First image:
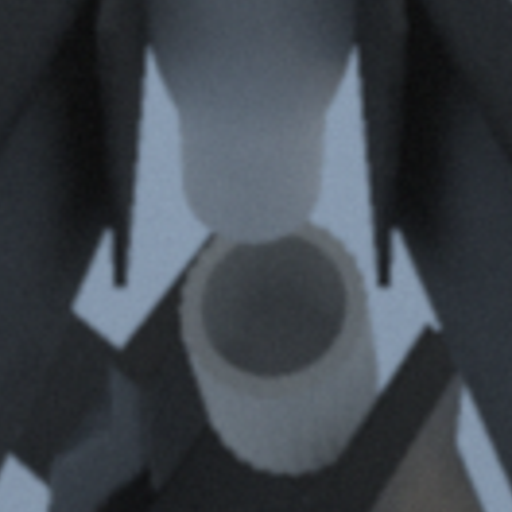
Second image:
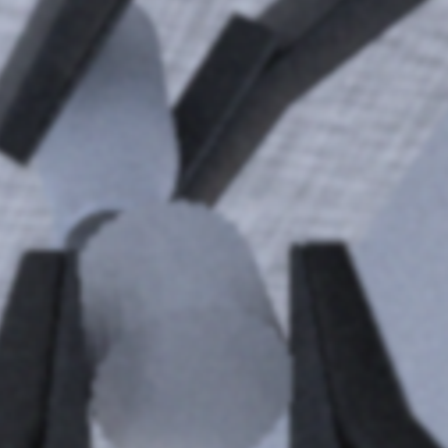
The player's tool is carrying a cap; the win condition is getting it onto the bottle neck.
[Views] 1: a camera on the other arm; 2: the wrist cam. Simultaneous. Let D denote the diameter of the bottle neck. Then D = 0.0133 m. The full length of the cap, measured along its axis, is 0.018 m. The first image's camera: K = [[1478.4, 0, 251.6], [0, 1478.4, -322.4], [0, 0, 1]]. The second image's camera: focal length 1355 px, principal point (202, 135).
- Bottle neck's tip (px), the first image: (252, 178)
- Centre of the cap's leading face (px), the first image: (273, 302)
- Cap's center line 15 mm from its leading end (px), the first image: (289, 369)
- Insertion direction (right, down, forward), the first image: [0.00, -0.76, -0.66]
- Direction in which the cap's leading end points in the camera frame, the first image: [-0.12, -0.74, -0.66]
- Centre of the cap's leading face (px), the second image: (164, 280)
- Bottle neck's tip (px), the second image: (111, 254)
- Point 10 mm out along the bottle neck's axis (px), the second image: (113, 300)
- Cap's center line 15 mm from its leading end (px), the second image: (189, 371)
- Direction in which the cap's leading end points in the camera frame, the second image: [-0.17, -0.46, 0.87]
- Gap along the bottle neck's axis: 13 mm
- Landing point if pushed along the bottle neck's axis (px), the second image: (158, 222)
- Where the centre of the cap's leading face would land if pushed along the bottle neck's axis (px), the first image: (274, 237)

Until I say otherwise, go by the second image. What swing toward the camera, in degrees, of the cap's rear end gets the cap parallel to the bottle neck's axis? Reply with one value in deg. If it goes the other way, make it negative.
5

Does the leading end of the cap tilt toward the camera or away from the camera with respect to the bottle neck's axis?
Toward

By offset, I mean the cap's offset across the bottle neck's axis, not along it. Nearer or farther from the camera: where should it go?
farther

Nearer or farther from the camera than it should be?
nearer

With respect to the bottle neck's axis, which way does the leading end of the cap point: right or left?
Left

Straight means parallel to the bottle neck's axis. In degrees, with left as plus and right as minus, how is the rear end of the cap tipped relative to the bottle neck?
-5°

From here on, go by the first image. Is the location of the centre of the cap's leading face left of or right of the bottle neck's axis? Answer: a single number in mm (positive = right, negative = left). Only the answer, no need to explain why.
2
